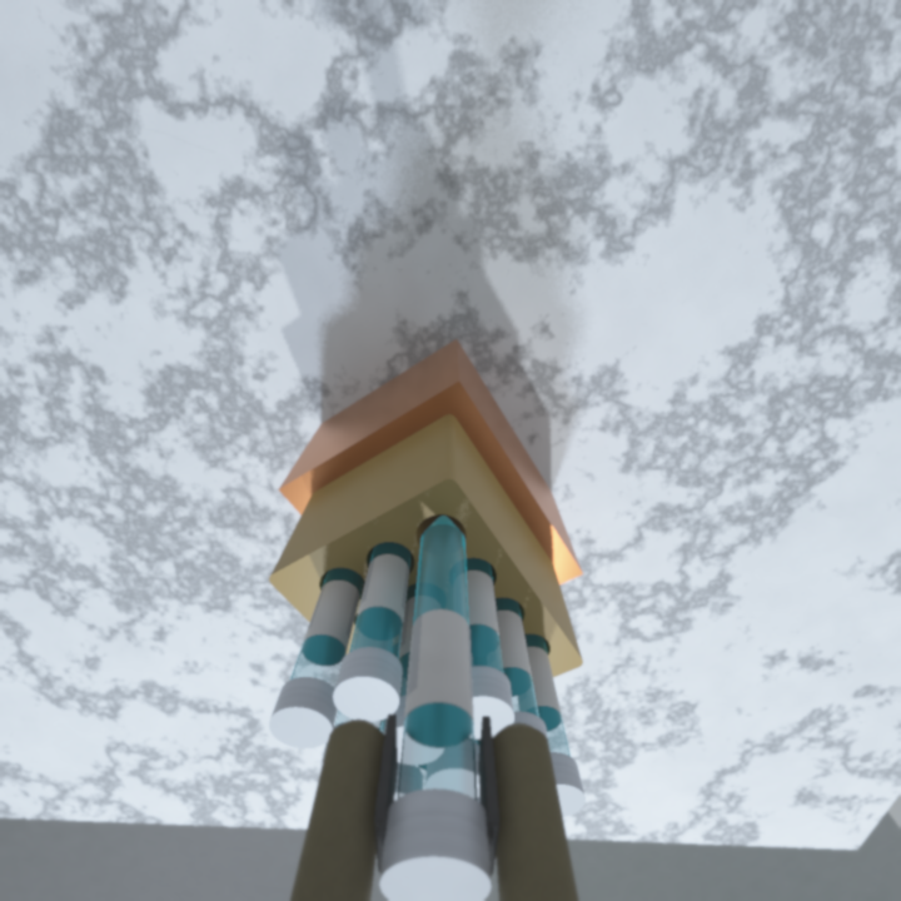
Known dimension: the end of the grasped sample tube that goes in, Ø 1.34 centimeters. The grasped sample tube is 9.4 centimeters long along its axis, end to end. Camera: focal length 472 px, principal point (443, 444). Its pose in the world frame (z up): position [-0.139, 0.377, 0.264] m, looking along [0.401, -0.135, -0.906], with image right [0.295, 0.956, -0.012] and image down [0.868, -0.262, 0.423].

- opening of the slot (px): (441, 535)
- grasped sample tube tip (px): (443, 519)
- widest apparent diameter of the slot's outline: 50 px
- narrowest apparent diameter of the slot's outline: 41 px
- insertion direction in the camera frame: [0.01, -0.42, 0.91]
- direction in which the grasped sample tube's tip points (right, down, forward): [0.01, -0.42, 0.91]
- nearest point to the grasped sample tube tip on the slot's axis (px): (441, 537)
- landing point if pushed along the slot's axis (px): (443, 517)

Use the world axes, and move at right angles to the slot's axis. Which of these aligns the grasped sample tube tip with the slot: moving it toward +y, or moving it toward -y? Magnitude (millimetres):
3 mm -y

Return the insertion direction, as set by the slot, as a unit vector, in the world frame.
[0.00, 0.00, -1.00]

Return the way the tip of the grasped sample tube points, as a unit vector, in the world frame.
[0.00, 0.00, -1.00]

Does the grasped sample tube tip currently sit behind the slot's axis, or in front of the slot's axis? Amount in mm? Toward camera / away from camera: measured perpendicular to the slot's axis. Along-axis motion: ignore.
7 mm in front

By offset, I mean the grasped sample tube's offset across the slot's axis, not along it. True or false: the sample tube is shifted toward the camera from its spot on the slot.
True
